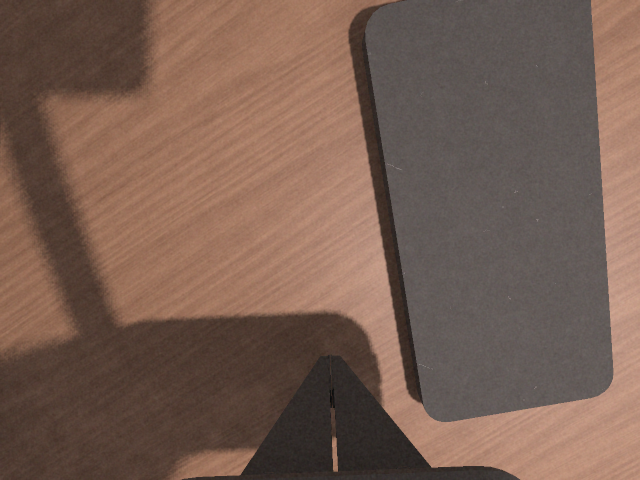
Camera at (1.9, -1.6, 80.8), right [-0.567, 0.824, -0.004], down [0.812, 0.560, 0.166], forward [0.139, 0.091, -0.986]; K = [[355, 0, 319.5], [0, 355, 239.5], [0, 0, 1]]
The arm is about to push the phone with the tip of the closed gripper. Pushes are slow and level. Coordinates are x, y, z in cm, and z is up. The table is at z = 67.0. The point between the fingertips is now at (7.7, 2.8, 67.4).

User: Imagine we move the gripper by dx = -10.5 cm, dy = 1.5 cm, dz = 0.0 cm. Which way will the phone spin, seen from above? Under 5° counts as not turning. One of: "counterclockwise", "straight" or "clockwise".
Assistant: straight
